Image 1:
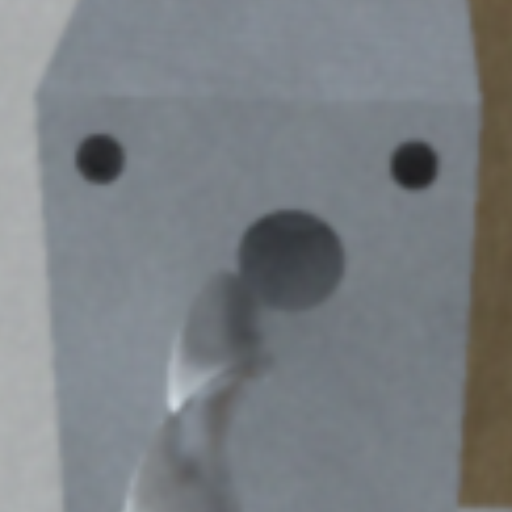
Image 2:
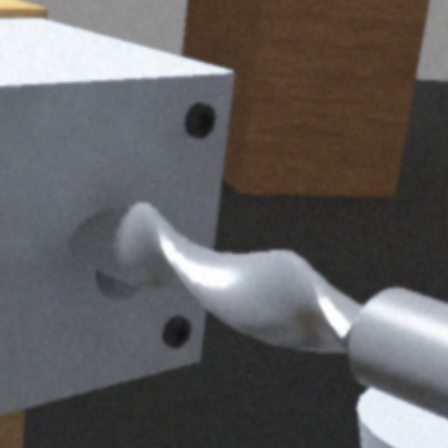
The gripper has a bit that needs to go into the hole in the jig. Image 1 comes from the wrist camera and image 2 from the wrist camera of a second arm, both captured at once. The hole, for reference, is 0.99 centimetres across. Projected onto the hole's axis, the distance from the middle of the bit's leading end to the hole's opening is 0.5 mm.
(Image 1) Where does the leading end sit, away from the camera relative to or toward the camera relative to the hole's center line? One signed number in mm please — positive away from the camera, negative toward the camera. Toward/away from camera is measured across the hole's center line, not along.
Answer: 5.6
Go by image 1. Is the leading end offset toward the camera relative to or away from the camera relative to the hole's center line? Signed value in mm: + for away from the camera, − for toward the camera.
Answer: 5.6
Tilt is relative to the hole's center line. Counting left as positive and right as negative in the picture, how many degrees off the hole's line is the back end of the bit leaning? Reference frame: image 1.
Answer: 3°
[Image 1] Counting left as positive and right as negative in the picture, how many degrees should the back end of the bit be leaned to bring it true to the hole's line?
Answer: -3°
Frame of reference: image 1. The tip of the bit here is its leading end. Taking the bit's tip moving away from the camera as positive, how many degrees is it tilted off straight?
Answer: -5°
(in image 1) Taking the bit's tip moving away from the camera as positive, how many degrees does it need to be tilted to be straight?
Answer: 5°
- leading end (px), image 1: (236, 314)
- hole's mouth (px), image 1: (290, 261)
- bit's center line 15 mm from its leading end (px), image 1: (214, 398)
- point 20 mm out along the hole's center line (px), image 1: (281, 356)
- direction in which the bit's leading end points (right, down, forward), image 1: [0.09, -0.61, 0.78]
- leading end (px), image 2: (99, 229)
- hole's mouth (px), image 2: (126, 262)
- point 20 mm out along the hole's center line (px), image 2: (243, 315)
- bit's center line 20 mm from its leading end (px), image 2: (209, 271)
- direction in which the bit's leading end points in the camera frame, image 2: [-0.62, -0.31, 0.72]
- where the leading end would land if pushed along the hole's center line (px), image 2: (97, 228)
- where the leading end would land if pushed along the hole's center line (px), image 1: (237, 312)
